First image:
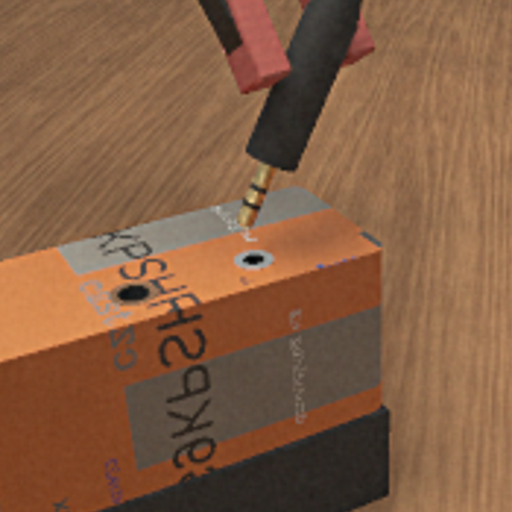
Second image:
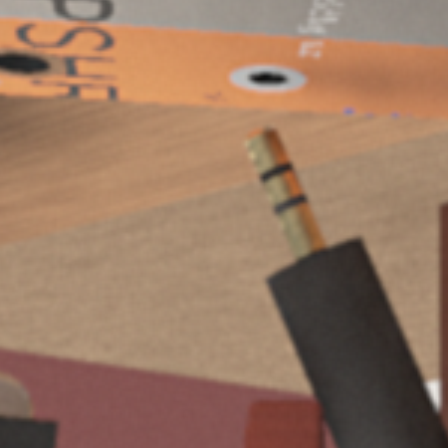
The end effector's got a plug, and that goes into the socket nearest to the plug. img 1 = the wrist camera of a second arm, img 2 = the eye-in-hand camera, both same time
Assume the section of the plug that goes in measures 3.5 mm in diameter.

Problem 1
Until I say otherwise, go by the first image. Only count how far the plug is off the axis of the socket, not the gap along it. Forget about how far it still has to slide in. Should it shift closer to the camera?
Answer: Yes
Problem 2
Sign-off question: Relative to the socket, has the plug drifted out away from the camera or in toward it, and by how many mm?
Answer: Out away from the camera, 2 mm
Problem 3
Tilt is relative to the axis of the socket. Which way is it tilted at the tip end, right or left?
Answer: left
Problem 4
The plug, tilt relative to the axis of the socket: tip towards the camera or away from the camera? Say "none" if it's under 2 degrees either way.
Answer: Towards
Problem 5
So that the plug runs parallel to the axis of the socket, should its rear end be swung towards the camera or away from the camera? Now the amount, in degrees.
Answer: 8 degrees towards
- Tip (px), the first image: (243, 225)
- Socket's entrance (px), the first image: (253, 259)
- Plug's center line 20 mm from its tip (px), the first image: (282, 130)
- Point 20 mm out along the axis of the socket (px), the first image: (248, 163)
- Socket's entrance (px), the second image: (268, 78)
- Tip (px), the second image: (258, 131)
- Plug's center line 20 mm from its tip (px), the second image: (337, 314)
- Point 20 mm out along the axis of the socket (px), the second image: (259, 267)
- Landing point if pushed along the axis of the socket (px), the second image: (261, 70)
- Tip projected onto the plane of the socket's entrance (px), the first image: (245, 256)
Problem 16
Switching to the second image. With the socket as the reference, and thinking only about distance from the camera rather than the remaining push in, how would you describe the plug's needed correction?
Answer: Further from the camera
